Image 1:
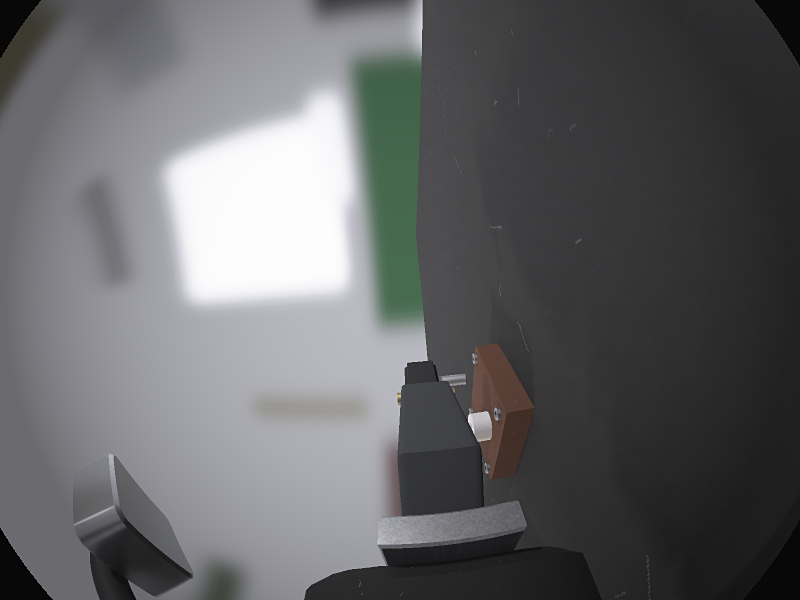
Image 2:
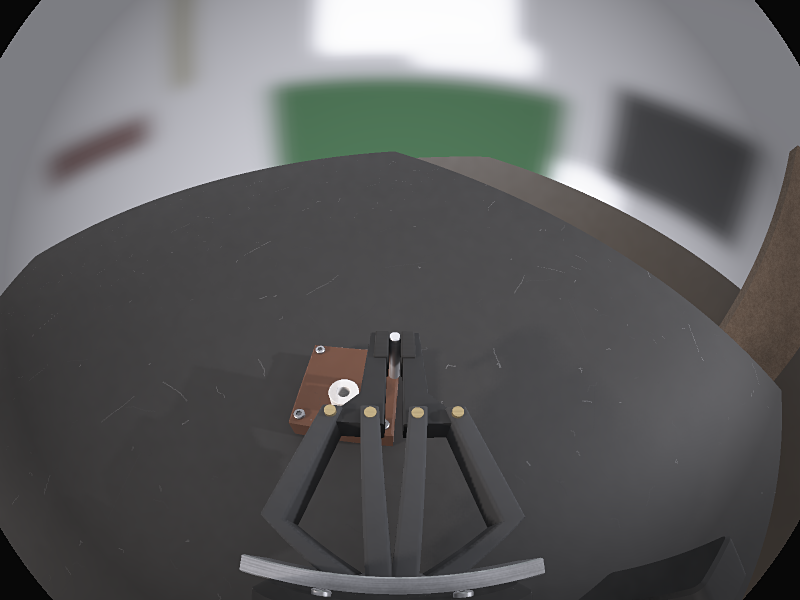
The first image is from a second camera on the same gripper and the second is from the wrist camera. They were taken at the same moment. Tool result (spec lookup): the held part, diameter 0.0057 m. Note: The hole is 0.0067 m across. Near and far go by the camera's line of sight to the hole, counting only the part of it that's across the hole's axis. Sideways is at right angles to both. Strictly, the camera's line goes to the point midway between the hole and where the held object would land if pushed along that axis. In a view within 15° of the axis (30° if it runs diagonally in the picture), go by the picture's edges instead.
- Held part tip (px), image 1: (465, 378)
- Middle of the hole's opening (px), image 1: (470, 428)
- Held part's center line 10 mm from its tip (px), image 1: (446, 380)
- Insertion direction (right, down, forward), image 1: [1.00, -0.09, -0.03]
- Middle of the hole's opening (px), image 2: (343, 391)
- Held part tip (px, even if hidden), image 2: (394, 375)
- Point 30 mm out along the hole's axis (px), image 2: (335, 354)
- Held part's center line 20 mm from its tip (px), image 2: (394, 351)
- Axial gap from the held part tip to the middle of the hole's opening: 1.6 mm
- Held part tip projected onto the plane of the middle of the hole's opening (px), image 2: (394, 377)
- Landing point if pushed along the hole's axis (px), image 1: (468, 378)
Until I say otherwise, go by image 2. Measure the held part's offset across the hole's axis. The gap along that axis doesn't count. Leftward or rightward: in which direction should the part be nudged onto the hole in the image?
Leftward
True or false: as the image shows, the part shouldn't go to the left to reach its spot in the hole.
False
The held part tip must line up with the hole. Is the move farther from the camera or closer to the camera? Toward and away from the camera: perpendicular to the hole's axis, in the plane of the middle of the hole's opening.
Closer
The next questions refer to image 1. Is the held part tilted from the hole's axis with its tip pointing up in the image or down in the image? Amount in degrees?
0.2 deg down
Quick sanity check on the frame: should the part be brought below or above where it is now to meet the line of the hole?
Below
